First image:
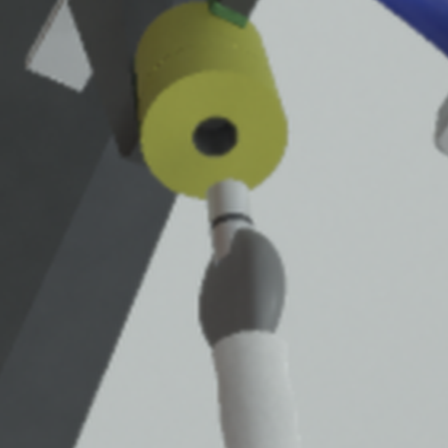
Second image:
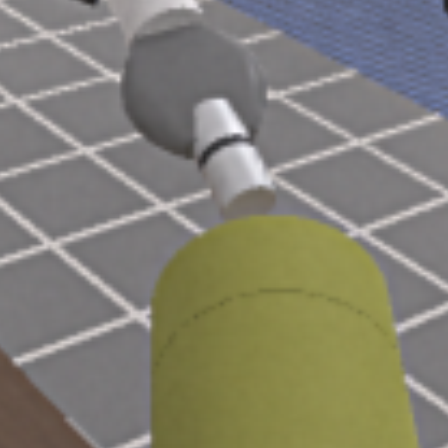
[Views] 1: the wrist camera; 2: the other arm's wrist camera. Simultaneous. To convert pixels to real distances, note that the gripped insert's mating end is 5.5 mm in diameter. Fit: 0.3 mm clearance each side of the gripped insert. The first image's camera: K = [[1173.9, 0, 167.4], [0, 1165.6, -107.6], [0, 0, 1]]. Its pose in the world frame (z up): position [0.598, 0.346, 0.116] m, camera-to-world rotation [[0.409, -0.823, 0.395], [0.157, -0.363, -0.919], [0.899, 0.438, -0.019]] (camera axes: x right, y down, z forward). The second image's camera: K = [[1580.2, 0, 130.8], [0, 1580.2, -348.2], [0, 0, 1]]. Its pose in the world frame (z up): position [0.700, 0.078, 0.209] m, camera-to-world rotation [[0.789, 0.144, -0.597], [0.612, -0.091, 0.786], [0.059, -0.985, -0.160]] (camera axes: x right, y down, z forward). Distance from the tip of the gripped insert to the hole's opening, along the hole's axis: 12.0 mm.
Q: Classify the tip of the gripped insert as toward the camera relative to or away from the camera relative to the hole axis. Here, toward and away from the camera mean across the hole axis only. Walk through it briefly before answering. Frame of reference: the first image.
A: The first image: tip at x=226, y=192, hole at x=215, y=136
The second image: tip at x=250, y=205, hole at x=269, y=310
Let g be the gap along the axis, d the offset away from the first image's camera, and s the offset to the right in the first image
s ≈ 0.1 mm
In the first image it looks 7.1 mm out along the axis: 0.51 g + 0.86 d = 7.1
In the second image it looks -0.8 mm across the axis (right is positive): -0.71 d + 0.7 s = -0.8
Solving: g = 11.9 mm, d = 1.2 mm
Final answer: away
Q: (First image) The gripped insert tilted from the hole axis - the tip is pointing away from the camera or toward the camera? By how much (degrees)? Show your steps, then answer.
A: If it were straight, the gripped insert would be seen about 33° from end-on
It's seen about 56° from end-on
Its tail end leans 56 - 33 = 23° away from the camera, so its tip points toward the camera
Final answer: toward, 23 degrees
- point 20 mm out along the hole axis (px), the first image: x=230, y=220
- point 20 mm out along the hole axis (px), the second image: x=253, y=156
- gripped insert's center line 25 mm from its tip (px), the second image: x=157, y=14
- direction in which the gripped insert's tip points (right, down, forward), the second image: [0.33, 0.53, -0.78]
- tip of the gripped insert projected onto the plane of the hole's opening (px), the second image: x=259, y=302
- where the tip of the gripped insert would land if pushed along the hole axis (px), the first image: x=217, y=144
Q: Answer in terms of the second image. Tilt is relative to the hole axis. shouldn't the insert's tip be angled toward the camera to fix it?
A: yes
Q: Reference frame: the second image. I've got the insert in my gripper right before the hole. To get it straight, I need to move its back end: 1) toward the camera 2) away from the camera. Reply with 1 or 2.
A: 2
